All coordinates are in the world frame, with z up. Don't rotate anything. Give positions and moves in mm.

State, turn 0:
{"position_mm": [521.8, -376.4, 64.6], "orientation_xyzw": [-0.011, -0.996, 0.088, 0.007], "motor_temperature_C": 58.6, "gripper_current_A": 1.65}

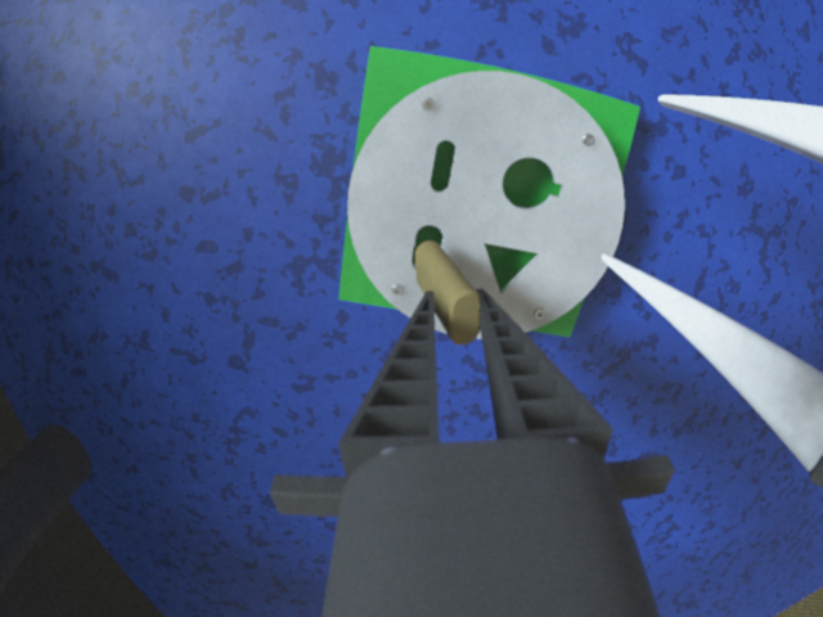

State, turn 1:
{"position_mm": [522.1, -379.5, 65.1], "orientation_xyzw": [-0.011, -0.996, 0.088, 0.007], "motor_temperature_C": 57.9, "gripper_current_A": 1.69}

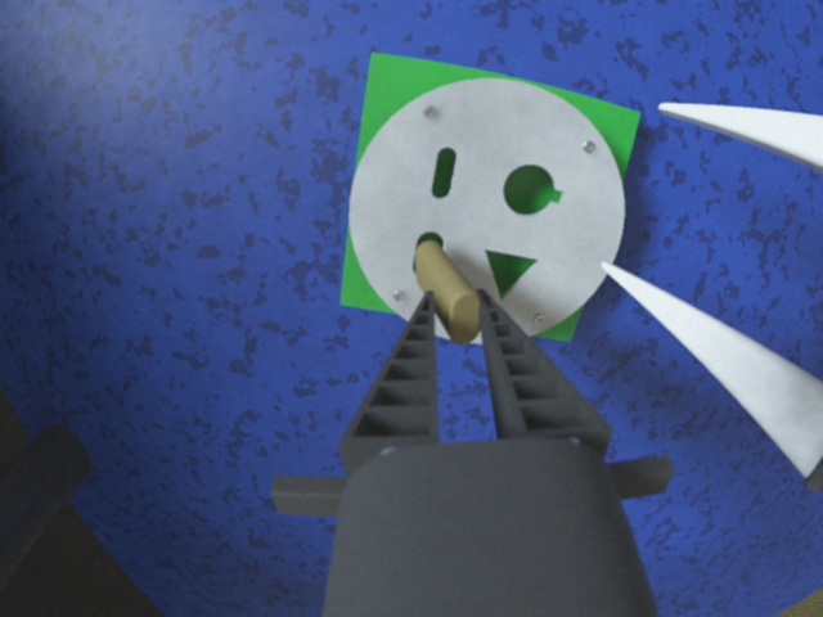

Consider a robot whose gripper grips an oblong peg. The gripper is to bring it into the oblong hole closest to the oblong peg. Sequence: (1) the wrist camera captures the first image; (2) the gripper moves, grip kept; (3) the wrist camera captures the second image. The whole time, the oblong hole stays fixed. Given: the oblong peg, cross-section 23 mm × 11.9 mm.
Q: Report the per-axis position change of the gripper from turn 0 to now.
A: [0.3, -3.1, 0.5]

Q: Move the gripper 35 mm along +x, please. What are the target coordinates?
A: [557.1, -379.5, 65.1]

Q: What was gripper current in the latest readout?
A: 1.69 A
